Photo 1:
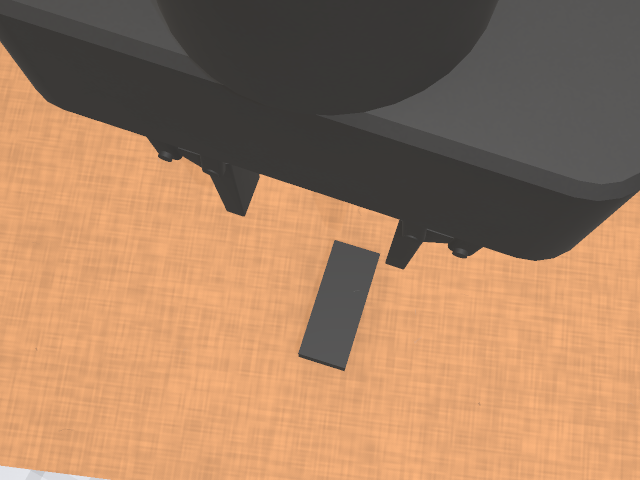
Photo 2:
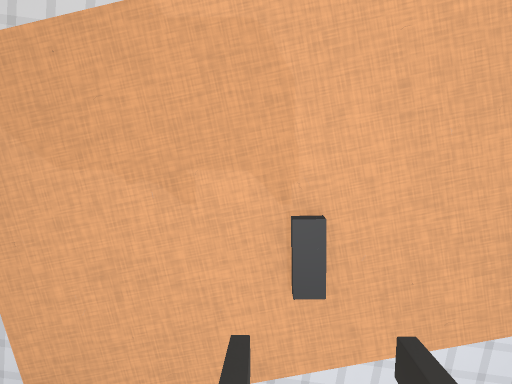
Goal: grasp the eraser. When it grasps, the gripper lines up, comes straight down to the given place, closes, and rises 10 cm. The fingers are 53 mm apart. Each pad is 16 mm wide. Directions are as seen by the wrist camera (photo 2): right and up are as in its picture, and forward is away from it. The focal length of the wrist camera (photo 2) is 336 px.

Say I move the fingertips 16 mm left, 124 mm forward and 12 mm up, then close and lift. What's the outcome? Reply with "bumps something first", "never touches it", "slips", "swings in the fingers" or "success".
bumps something first

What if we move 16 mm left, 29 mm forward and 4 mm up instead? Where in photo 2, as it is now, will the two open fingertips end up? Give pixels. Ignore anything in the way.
(216, 314) and (332, 315)

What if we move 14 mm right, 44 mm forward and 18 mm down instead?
(280, 348) and (387, 349)
